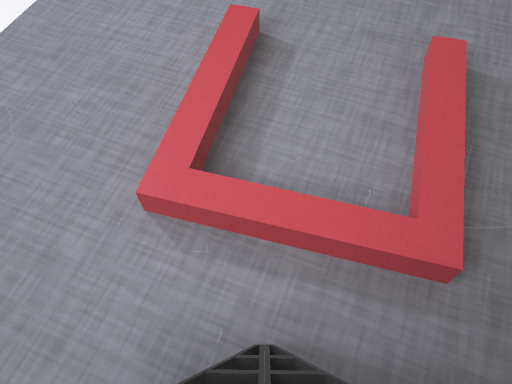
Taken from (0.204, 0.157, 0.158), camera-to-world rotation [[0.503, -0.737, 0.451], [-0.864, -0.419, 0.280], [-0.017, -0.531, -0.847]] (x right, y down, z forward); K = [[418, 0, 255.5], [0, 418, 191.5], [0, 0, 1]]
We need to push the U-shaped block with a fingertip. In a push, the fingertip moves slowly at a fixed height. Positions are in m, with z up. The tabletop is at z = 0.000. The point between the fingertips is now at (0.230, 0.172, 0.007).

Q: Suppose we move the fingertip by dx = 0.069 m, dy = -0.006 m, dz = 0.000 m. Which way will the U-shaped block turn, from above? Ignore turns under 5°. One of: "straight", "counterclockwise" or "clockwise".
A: counterclockwise
